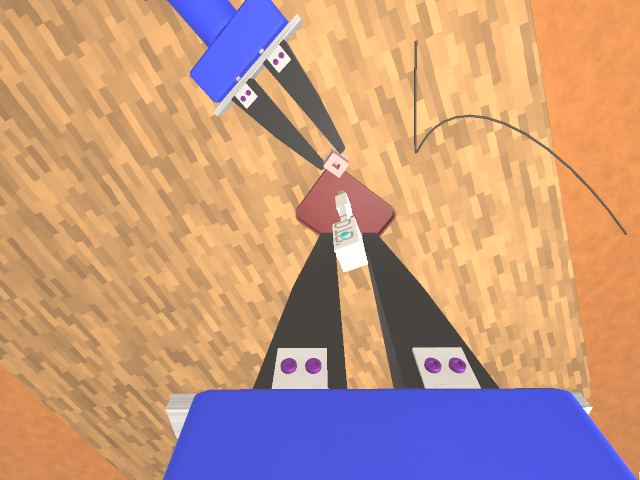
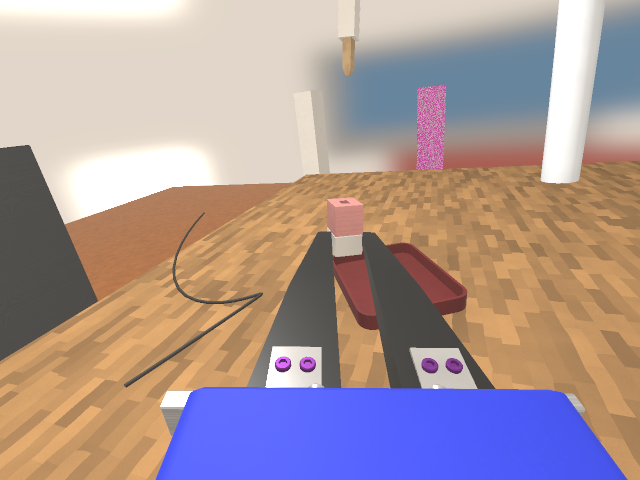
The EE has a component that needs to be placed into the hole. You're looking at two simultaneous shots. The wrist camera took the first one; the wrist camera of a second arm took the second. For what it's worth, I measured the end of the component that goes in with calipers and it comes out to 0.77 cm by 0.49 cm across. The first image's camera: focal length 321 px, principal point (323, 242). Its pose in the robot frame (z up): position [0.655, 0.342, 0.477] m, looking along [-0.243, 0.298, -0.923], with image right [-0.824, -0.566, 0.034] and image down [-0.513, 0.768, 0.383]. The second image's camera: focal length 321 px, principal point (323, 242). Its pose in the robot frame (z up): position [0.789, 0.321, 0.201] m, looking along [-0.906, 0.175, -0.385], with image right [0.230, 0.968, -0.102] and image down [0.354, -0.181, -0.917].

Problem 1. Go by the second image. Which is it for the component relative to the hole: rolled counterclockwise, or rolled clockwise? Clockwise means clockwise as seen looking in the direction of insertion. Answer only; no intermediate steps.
Clockwise
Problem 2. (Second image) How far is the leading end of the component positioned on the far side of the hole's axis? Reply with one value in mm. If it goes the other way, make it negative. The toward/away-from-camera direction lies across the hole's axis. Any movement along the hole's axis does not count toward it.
5.9
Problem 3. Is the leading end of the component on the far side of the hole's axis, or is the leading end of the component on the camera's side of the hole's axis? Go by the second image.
Far side
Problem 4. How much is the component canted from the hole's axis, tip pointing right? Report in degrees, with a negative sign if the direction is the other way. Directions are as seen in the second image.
-1
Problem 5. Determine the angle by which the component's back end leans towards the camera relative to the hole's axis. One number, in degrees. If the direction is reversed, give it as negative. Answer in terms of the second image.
-2
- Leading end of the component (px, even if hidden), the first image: (341, 192)
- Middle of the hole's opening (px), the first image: (336, 165)
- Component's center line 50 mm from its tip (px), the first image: (345, 218)
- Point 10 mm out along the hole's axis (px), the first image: (336, 168)
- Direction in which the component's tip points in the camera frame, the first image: [-0.01, -0.49, 0.87]
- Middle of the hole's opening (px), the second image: (344, 201)
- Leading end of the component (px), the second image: (347, 75)
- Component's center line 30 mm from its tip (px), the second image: (349, 11)
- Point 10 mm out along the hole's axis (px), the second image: (344, 185)
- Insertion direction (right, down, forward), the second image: [0.02, 0.93, 0.36]
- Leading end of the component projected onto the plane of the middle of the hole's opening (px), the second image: (346, 199)
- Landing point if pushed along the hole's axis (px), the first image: (338, 170)
